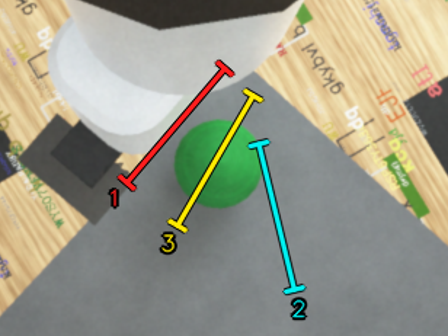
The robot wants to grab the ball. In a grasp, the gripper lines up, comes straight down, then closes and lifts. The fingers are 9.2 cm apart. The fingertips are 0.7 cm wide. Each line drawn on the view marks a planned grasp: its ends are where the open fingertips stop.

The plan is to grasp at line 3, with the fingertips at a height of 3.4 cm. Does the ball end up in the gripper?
Yes
